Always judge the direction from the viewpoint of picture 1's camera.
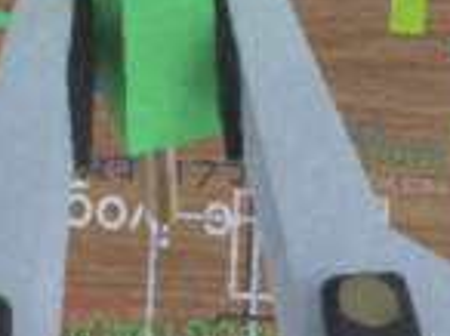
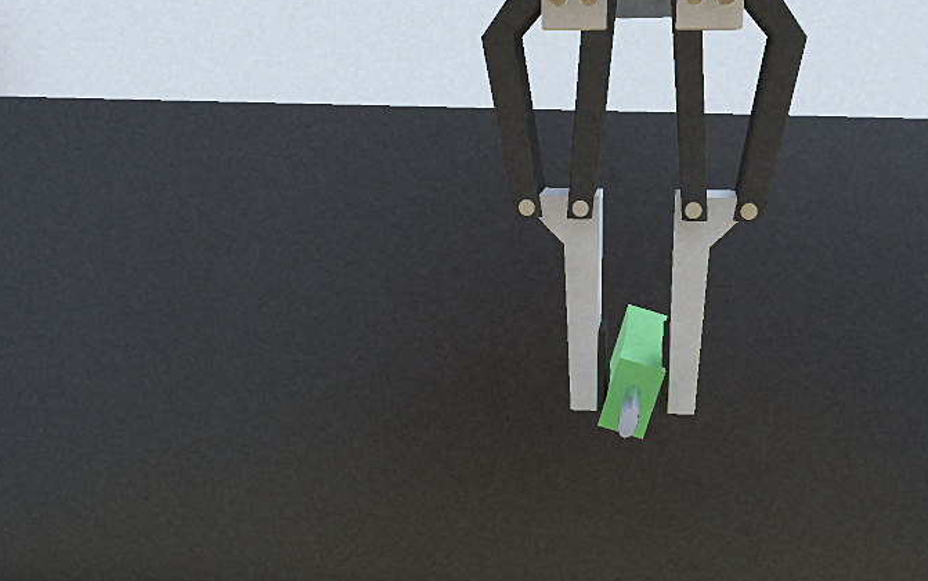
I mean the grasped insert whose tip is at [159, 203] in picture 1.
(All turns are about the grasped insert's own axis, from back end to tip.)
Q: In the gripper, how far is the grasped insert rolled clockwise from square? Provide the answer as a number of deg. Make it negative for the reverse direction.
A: -16
